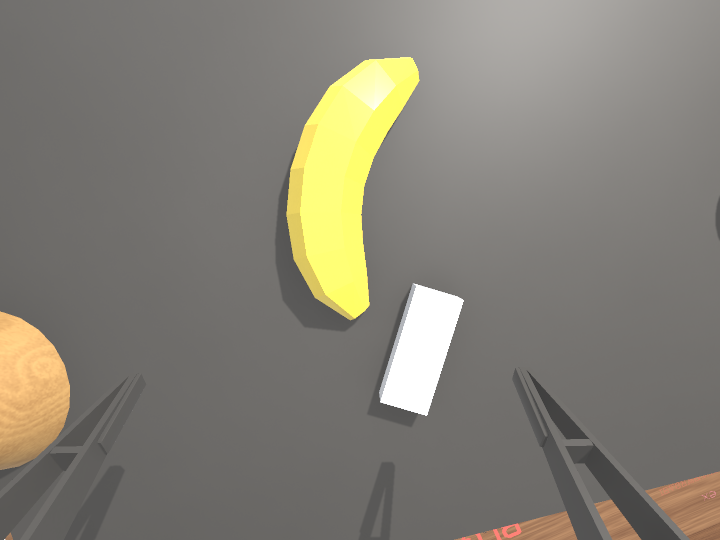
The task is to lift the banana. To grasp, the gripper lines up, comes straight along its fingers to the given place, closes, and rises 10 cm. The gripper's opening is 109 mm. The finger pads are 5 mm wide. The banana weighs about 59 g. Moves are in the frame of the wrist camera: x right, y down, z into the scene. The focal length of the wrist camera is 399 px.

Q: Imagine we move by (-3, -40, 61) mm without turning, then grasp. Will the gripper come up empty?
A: No
